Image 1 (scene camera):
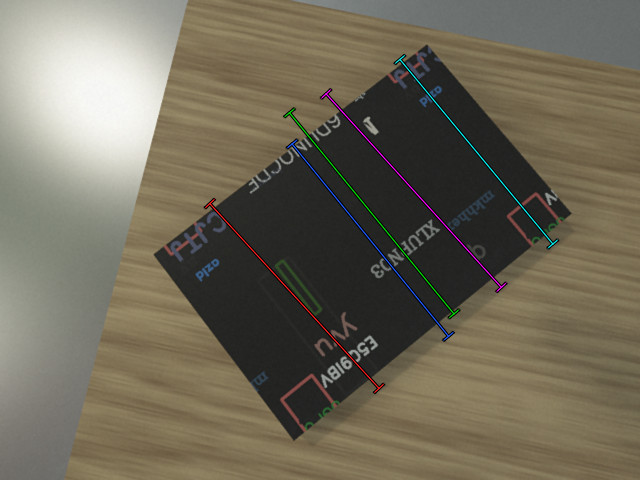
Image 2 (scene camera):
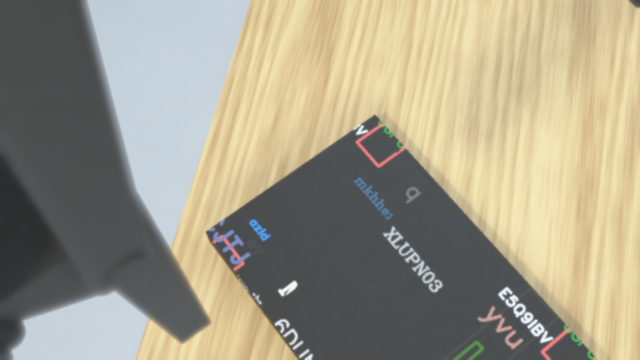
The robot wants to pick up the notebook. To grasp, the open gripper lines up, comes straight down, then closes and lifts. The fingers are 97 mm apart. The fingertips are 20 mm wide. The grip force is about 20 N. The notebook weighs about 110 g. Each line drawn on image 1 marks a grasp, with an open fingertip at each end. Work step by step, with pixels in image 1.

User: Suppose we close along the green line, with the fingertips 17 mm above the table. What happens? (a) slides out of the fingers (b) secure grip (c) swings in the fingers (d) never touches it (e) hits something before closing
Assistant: Open fingertips: [289, 112] and [453, 313]
Way in: clear.
Between the pads: nothing. They close 6 mm short of it.
Answer: d
